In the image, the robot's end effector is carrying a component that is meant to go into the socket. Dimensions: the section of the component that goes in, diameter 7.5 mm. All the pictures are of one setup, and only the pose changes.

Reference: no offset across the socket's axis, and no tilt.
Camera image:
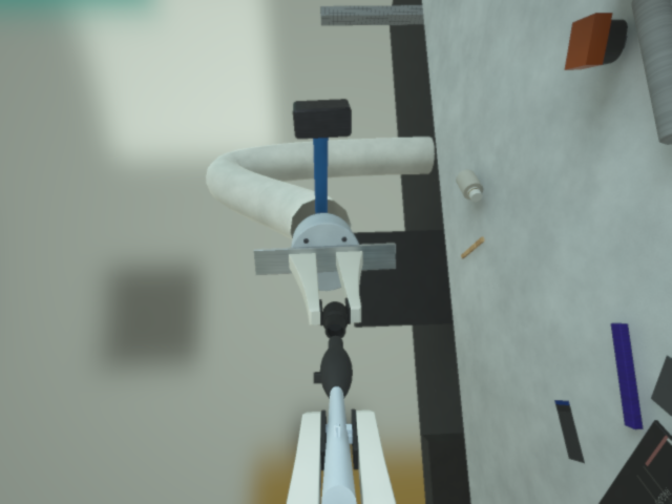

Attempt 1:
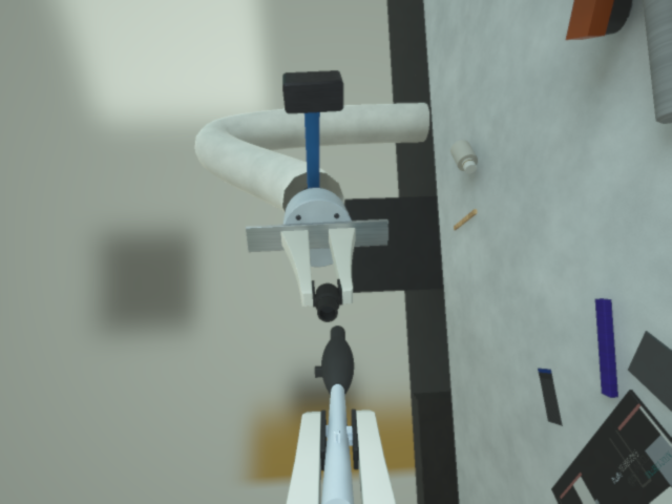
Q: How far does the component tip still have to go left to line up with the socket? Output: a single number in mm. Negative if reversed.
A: 5.0

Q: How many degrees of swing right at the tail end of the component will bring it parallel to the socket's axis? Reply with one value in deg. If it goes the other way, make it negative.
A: 2

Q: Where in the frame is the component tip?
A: (337, 331)

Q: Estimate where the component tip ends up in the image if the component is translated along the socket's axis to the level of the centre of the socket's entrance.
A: (336, 312)

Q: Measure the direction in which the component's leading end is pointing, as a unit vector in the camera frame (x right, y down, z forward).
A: [0.00, -0.37, 0.93]

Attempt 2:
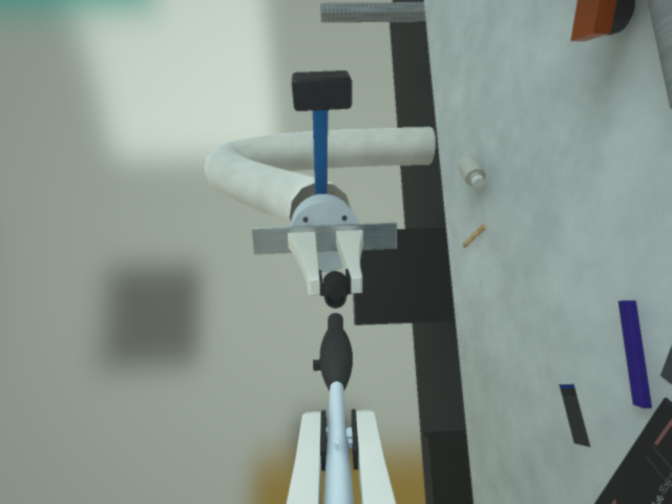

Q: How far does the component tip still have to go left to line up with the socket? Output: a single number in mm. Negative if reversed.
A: -0.3

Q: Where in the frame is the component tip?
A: (335, 318)

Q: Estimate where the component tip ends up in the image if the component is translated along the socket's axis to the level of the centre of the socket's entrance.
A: (335, 308)

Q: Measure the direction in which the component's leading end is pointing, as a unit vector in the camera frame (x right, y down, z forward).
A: [-0.02, -0.50, 0.86]

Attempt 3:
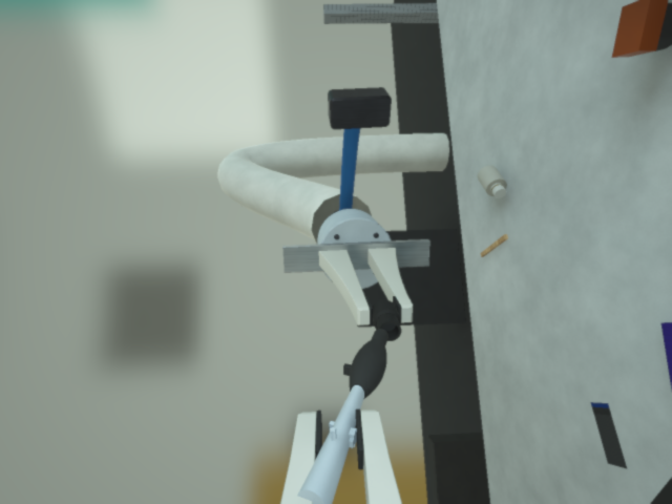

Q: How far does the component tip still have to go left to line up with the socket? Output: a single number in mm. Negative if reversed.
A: -4.7

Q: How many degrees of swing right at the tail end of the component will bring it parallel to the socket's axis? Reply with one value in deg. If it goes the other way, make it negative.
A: 21

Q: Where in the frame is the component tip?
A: (381, 334)

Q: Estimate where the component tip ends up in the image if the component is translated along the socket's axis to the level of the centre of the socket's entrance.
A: (380, 332)

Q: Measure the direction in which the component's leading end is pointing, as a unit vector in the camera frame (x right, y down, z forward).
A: [0.33, -0.35, 0.88]

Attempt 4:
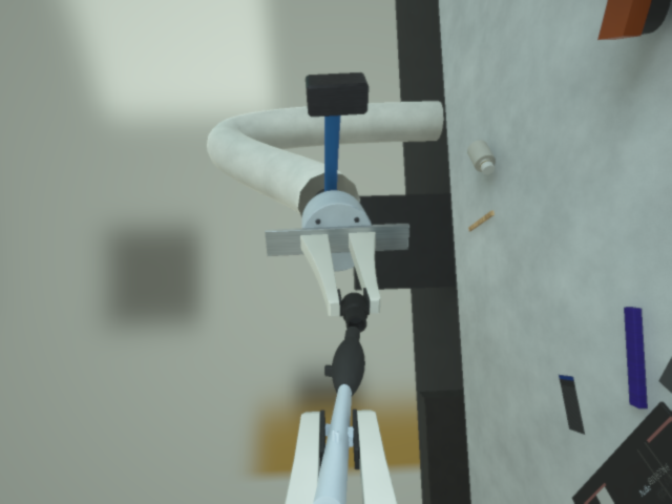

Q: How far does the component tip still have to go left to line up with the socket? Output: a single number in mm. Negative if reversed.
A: -2.2

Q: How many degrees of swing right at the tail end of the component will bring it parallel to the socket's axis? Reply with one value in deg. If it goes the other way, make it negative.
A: 8

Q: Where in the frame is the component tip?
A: (352, 332)

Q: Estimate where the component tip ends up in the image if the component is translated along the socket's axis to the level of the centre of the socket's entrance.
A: (351, 319)

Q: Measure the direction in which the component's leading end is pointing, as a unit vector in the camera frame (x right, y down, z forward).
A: [0.12, -0.36, 0.93]

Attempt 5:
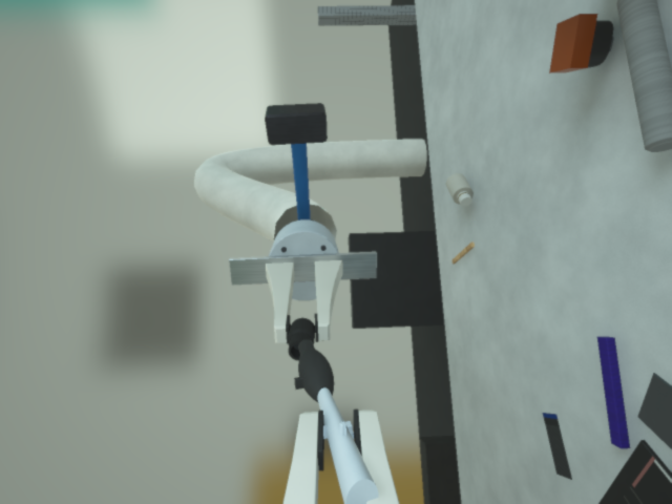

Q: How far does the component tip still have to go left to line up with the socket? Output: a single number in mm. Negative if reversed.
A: 2.8

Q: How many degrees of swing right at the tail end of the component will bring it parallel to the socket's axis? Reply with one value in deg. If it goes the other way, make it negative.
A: -14

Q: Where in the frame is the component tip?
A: (305, 345)

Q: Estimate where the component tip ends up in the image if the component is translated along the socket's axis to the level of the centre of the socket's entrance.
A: (305, 344)

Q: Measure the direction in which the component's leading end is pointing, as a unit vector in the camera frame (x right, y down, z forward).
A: [-0.27, -0.23, 0.94]

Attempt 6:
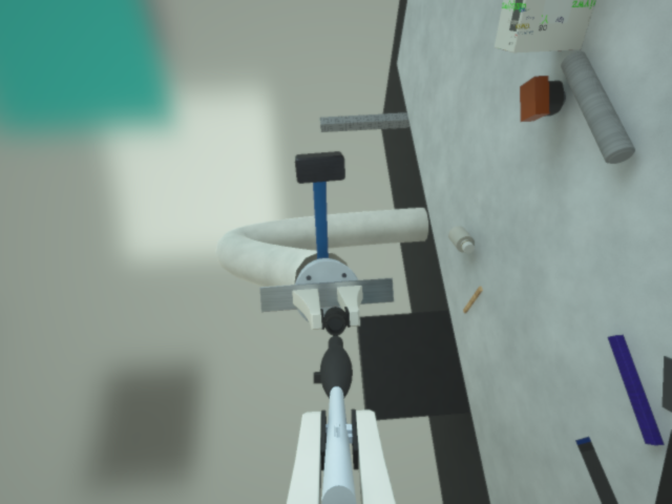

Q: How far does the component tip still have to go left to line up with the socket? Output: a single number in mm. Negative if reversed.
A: 0.1

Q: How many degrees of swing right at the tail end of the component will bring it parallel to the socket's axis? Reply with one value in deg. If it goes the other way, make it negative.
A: -1

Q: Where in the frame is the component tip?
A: (335, 342)

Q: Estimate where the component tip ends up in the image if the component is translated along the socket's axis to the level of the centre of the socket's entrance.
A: (335, 330)

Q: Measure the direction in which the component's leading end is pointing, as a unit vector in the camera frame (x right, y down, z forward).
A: [-0.02, -0.26, 0.97]

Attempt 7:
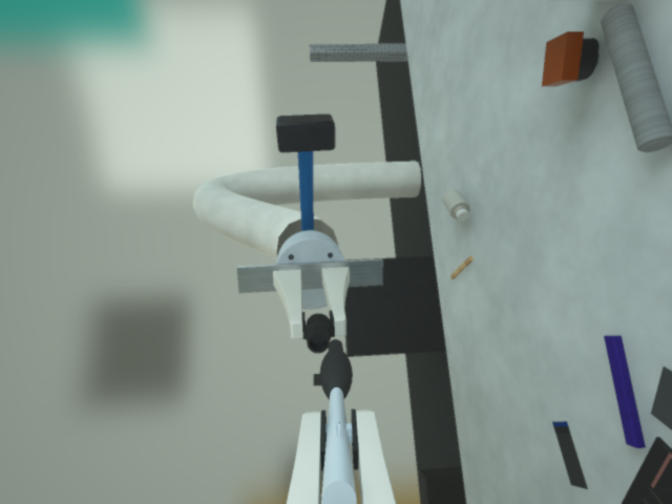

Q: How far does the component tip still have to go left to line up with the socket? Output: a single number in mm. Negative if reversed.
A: 8.8

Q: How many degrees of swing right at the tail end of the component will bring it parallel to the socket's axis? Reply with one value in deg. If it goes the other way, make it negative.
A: 2

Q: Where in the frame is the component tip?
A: (335, 345)

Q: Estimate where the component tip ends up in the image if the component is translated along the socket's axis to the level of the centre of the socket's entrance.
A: (335, 345)

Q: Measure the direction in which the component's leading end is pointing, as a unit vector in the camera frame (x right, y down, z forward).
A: [-0.02, -0.22, 0.97]
